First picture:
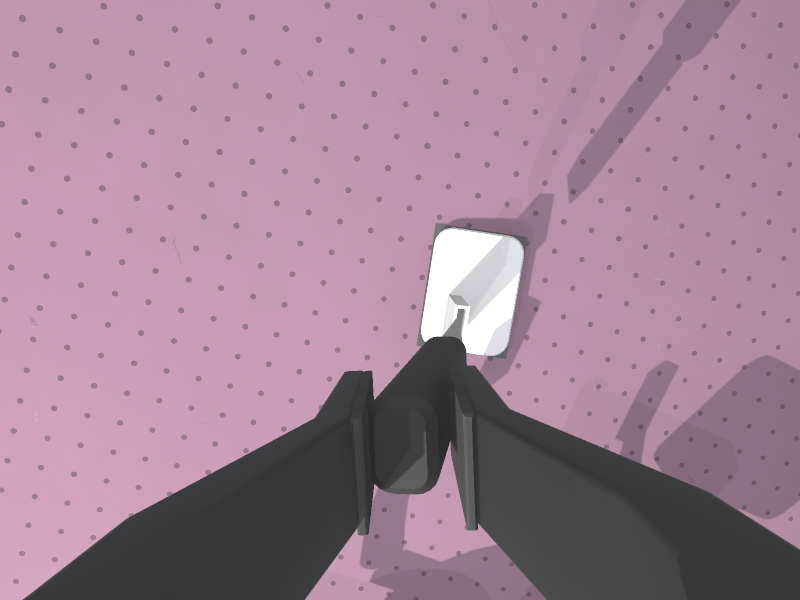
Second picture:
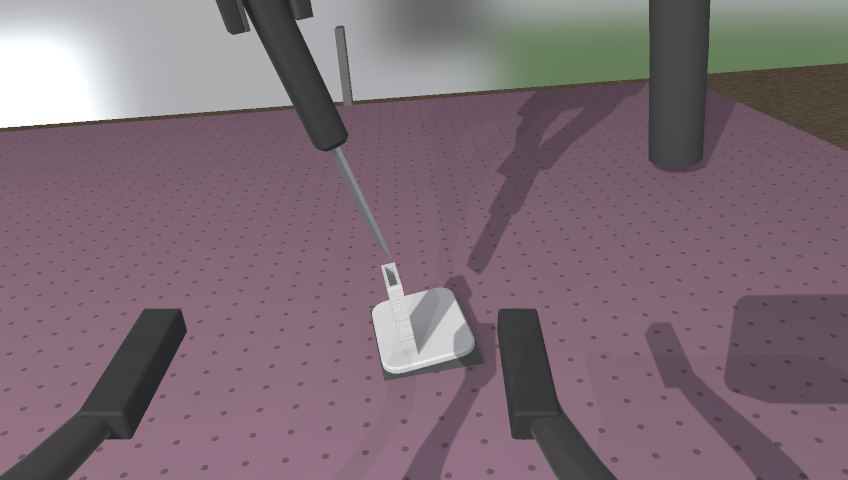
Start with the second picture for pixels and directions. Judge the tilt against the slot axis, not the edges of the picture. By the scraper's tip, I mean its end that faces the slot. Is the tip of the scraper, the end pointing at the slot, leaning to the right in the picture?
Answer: Yes
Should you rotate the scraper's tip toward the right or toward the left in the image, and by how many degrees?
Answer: Toward the left, 11°
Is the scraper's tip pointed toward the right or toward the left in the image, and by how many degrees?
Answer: Toward the right, 11°
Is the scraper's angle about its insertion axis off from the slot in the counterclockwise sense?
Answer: Yes.
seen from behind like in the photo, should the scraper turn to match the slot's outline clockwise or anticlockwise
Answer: clockwise
